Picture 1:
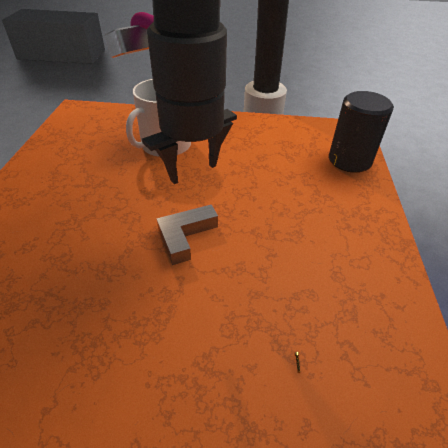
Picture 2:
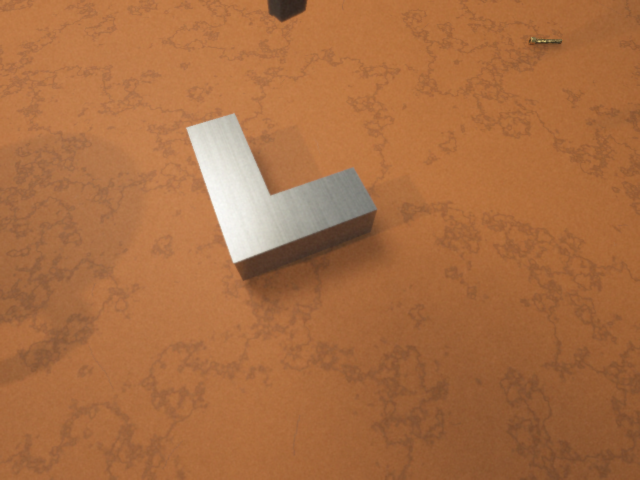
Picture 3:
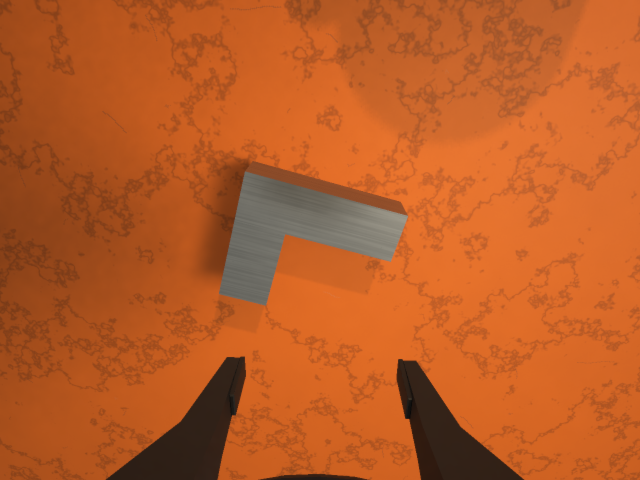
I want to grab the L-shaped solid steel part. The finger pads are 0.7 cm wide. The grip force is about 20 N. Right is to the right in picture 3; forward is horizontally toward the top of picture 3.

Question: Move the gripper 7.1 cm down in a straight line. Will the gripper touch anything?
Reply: No
